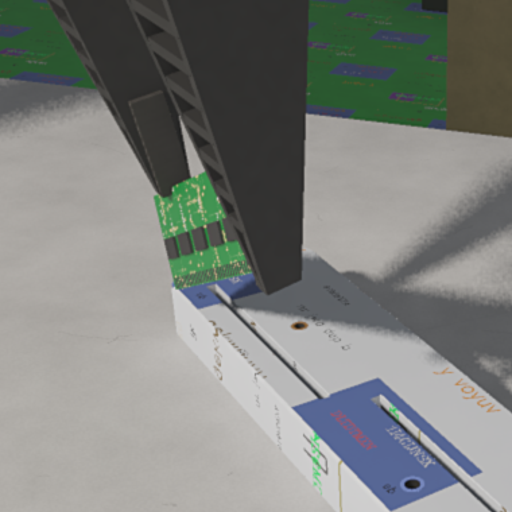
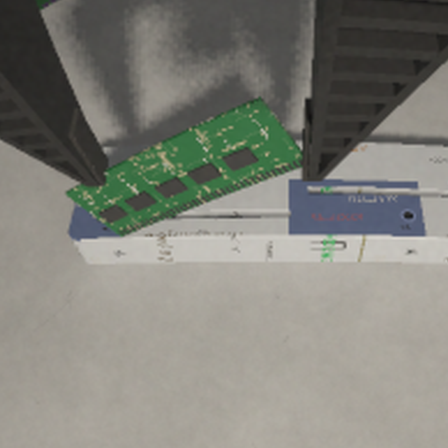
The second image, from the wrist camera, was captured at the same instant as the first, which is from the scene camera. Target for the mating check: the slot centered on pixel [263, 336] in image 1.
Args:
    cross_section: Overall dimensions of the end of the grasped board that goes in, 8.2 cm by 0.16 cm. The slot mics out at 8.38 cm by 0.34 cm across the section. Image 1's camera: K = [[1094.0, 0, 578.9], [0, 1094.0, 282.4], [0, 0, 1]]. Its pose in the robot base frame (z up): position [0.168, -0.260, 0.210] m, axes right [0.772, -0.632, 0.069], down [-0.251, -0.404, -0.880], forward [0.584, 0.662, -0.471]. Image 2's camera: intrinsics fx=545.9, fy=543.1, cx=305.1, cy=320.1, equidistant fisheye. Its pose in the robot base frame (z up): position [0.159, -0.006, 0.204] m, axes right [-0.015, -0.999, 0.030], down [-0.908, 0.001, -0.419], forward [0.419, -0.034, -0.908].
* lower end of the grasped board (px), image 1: (219, 280)
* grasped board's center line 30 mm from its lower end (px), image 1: (196, 180)
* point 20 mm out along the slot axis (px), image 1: (259, 282)
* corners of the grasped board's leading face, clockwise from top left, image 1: (177, 289), (265, 269), (271, 268), (182, 288)
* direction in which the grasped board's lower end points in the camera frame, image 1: [0.21, 0.98, 0.07]
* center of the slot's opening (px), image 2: (190, 214)
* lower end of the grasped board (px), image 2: (206, 201)
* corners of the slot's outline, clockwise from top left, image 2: (97, 214), (289, 210), (289, 217), (96, 221)
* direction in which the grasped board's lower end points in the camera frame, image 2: [0.46, 0.41, 0.79]
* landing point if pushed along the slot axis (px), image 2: (215, 248)
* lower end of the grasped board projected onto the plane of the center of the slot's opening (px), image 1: (228, 368)

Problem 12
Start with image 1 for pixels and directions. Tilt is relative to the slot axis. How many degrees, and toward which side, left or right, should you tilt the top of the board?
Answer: 8 degrees, right

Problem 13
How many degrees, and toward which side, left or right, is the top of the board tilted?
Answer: 8 degrees, left

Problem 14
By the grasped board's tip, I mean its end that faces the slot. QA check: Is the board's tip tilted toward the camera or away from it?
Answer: The tip is tilted 28° toward the camera.

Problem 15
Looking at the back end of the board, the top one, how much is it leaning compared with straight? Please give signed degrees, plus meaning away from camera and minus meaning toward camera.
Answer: +28°

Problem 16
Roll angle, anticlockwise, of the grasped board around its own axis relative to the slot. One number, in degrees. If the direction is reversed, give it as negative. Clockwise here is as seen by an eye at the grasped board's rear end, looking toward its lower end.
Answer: 0

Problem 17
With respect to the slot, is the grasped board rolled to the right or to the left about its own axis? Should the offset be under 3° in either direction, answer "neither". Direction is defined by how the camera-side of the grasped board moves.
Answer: neither

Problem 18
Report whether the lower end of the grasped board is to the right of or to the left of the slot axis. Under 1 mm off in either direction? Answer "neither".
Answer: left

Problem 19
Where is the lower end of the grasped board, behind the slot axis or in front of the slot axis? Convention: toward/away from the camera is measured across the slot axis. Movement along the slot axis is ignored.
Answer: in front

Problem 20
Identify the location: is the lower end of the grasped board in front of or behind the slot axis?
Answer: in front
